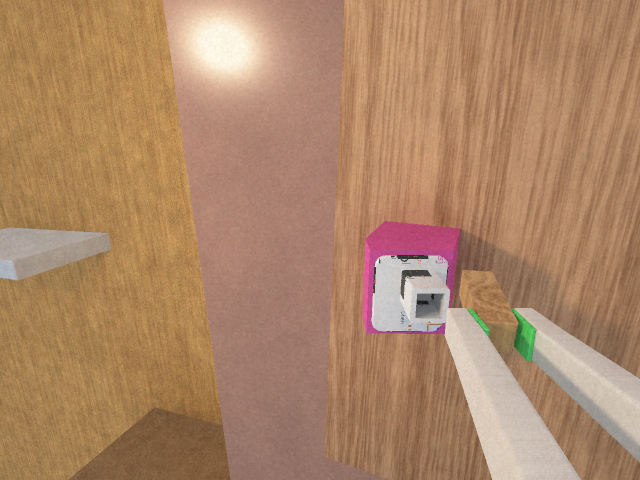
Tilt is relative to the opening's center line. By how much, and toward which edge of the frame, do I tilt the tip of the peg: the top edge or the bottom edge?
5.0° toward the bottom edge

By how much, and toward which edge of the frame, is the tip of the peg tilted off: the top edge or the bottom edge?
5.0° toward the top edge

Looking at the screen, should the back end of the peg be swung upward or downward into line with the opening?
upward

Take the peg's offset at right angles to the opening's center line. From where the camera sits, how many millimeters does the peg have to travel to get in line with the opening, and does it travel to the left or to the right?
15.5 mm, to the left

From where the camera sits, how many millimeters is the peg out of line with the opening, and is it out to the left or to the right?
15.5 mm, to the right

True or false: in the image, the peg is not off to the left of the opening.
True

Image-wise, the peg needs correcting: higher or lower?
Lower

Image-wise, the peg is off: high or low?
High

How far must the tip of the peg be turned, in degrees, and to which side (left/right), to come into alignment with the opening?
9.9 degrees, left

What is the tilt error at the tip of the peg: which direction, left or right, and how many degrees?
Right, 9.9°
